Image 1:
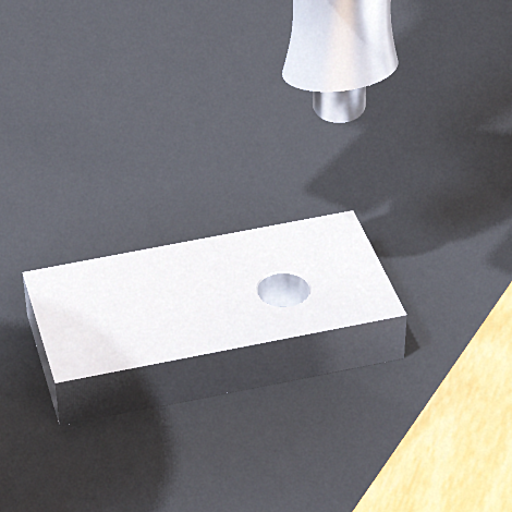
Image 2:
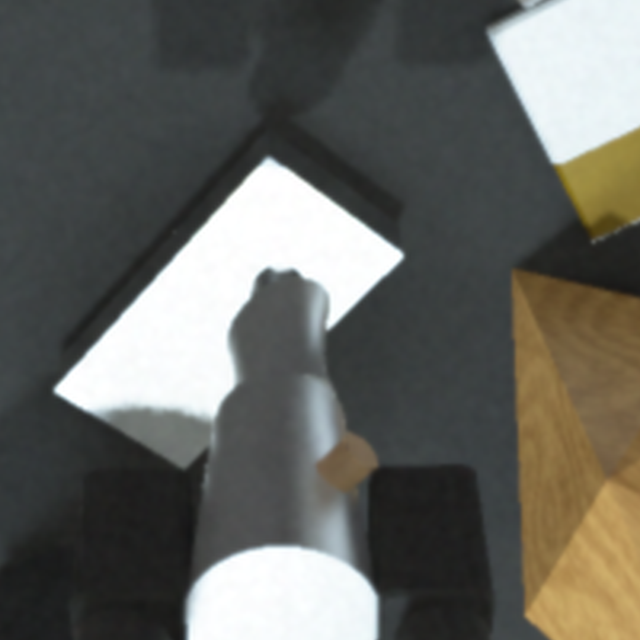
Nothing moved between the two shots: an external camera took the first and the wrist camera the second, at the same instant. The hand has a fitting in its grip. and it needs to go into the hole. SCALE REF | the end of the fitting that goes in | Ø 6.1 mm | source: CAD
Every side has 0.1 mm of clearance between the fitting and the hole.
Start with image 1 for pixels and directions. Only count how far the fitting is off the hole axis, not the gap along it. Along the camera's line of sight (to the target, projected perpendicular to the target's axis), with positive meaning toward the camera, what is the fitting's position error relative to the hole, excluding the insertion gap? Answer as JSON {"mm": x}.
{"mm": -10.3}
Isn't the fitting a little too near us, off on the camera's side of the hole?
No
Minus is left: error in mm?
6.3 mm
